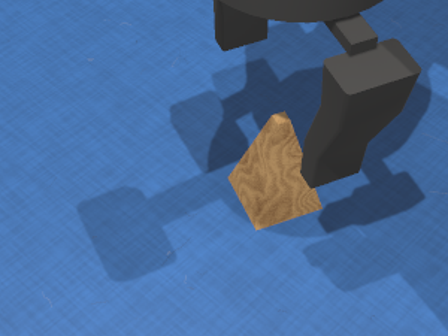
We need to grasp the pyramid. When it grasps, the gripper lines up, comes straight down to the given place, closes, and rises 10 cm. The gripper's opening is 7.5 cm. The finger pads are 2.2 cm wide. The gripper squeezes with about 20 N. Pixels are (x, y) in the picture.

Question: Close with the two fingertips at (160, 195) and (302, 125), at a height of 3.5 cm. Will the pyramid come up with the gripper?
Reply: Yes.
